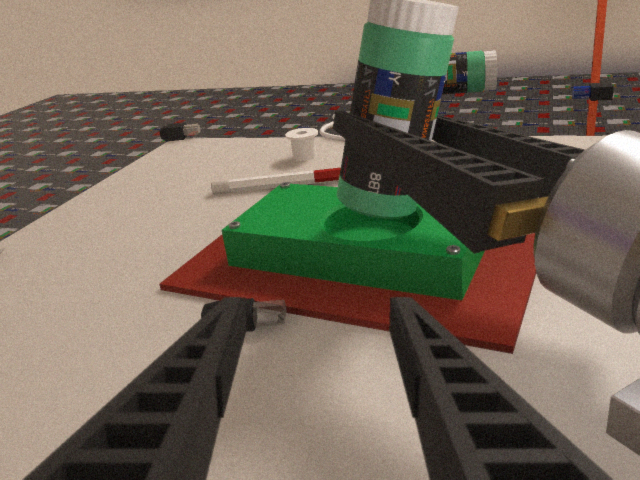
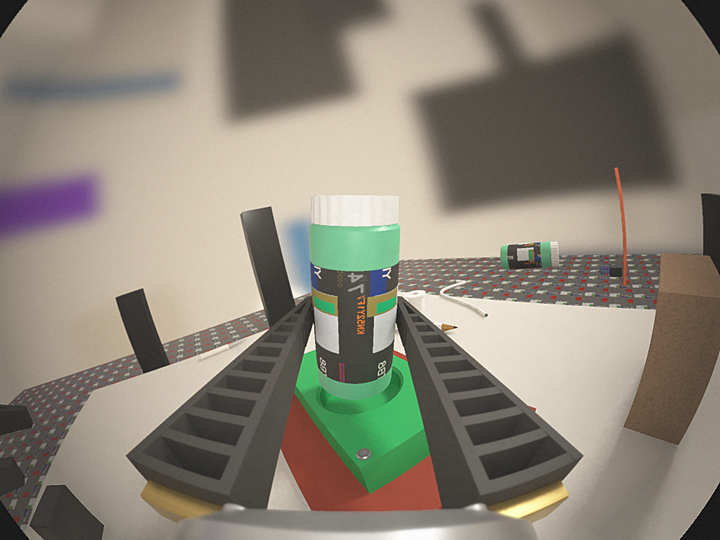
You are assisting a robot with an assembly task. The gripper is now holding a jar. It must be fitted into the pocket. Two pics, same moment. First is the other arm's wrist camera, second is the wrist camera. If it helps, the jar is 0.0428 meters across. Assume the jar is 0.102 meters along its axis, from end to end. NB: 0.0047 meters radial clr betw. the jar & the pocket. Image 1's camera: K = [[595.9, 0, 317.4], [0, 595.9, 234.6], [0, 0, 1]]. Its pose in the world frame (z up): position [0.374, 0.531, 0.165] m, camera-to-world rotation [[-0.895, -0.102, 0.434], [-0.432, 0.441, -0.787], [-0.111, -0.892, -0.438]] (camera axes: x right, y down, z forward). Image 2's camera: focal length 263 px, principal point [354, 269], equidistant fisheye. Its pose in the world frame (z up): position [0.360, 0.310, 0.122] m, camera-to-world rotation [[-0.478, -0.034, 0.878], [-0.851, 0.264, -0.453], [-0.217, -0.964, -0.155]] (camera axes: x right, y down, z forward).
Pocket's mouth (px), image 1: [370, 217]
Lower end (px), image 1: [375, 203]
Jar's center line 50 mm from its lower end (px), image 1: [393, 111]
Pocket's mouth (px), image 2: [359, 385]
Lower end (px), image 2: [354, 377]
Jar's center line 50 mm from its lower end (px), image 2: [354, 300]
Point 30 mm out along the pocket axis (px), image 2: [348, 344]
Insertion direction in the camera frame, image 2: [0.22, 0.96, 0.15]
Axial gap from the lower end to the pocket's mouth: 10 mm
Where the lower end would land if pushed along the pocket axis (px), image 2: [358, 390]
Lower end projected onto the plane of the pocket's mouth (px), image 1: [377, 220]

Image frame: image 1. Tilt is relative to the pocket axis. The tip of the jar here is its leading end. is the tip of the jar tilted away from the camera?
no

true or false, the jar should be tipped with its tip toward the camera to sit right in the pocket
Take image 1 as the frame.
false

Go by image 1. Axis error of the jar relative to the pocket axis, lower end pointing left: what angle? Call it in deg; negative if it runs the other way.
14

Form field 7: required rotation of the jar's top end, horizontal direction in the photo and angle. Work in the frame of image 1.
Left, 14°

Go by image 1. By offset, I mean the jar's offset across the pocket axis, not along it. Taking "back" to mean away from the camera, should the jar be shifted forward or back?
back

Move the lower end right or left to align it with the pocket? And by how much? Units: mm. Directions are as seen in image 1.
Left, 3 mm

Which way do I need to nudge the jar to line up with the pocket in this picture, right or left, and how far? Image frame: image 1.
Left, 3 mm
